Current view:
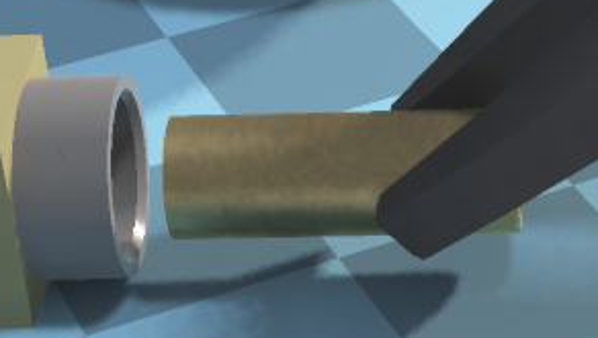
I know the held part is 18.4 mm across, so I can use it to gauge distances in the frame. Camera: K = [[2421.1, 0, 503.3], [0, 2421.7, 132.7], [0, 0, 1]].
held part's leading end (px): [173, 177]
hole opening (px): [129, 175]
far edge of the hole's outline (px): [145, 175]
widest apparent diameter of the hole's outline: 157 px
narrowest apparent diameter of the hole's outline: 32 px
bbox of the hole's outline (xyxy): [112, 97, 145, 254]
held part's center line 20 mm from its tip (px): [308, 174]
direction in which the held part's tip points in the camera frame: [-1.00, 0.02, 0.05]
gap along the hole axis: 7 mm
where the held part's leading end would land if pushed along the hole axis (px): [130, 179]
